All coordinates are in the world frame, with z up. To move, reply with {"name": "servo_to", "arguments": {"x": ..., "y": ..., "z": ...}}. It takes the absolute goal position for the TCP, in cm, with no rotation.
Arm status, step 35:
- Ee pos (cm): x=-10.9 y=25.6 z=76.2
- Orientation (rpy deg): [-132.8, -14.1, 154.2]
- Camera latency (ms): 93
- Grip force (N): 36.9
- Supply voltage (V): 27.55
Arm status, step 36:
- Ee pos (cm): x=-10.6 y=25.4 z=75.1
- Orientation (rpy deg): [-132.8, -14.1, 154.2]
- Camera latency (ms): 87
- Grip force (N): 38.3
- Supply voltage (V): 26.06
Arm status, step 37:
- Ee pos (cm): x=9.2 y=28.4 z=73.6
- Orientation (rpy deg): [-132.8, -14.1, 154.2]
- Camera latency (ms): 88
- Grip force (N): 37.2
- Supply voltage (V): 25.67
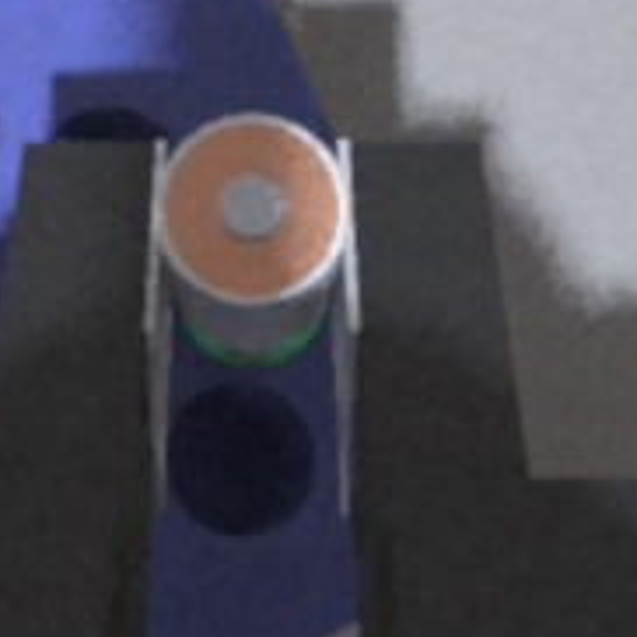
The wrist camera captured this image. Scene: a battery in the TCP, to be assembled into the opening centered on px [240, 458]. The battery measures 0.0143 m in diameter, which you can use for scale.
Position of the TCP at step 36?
x=-10.6 y=25.4 z=75.1

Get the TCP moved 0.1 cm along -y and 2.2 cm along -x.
{"name": "servo_to", "arguments": {"x": 7.0, "y": 28.3, "z": 73.6}}
